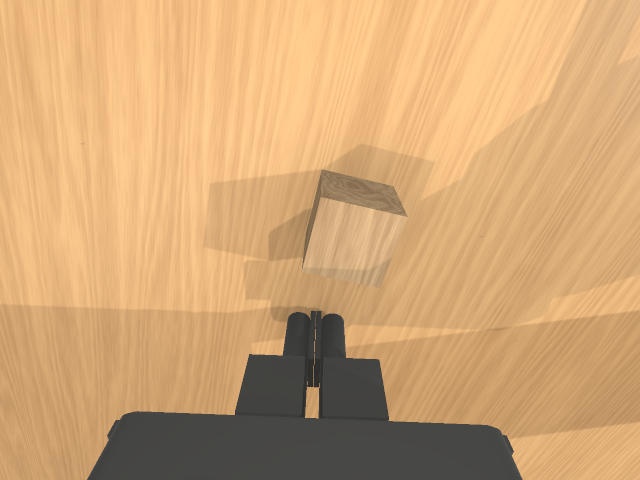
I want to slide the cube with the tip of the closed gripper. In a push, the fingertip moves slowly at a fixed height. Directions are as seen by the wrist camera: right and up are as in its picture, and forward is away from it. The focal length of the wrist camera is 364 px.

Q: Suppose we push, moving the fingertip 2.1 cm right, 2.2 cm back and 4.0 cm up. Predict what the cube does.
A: It slides, and turns counterclockwise by about 20° (seen from above).

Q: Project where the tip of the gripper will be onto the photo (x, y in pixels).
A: [368, 237]

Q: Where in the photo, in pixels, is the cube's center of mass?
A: [350, 226]
